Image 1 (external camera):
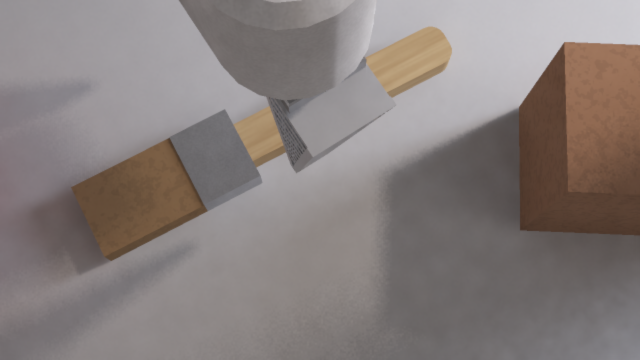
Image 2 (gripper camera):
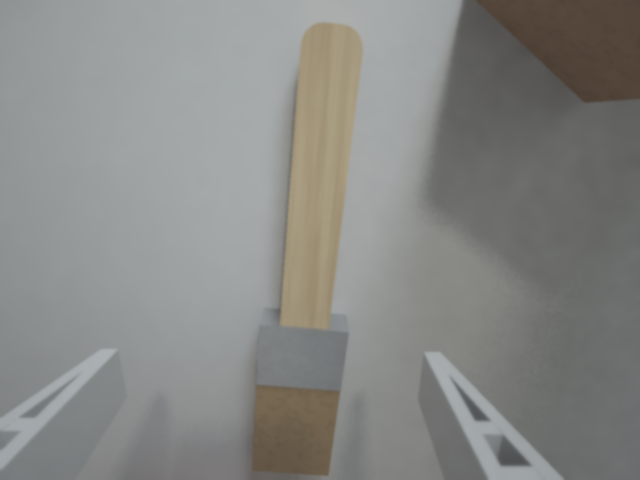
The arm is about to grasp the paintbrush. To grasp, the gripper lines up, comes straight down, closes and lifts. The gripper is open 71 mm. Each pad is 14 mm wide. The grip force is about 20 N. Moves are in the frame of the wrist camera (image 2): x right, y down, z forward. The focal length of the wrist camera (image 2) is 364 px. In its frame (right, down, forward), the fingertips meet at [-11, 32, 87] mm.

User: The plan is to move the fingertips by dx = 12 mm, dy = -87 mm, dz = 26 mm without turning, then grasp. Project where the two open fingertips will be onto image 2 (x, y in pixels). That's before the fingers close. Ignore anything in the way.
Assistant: [206, 62] and [435, 67]

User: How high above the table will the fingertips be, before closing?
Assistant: 4 mm

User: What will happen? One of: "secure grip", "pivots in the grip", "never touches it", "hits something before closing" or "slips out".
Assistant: secure grip
